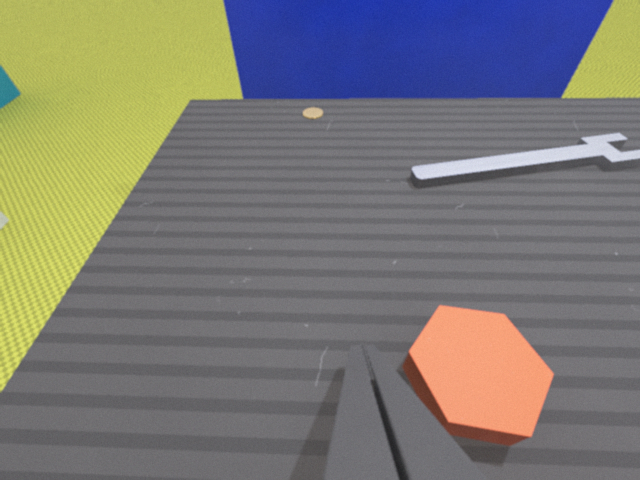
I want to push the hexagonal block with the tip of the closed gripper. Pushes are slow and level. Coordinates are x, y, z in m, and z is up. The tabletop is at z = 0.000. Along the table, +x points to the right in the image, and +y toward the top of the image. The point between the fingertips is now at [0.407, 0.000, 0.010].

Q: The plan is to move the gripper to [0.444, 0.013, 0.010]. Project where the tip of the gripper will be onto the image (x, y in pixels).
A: [438, 329]

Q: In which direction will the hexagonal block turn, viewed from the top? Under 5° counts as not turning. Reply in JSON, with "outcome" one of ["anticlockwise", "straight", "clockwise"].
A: {"outcome": "clockwise"}

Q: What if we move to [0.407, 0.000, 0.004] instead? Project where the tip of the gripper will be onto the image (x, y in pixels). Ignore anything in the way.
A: [360, 361]
